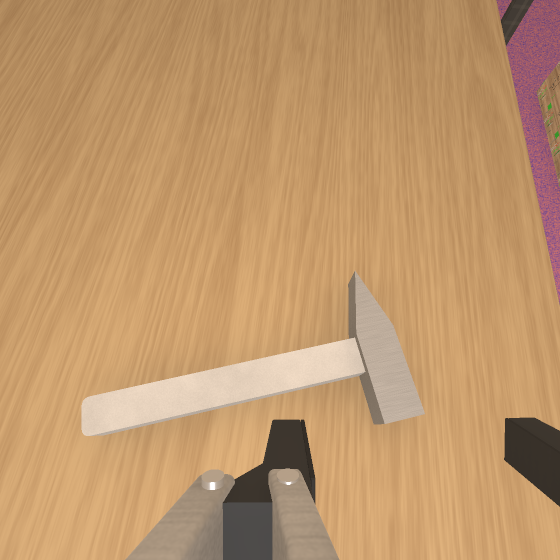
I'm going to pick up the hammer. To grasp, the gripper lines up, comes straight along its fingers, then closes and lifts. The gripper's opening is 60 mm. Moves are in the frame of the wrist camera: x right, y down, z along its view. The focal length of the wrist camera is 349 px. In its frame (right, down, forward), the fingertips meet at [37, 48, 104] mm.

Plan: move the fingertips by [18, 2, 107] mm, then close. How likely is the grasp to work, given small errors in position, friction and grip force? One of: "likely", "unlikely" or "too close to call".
too close to call
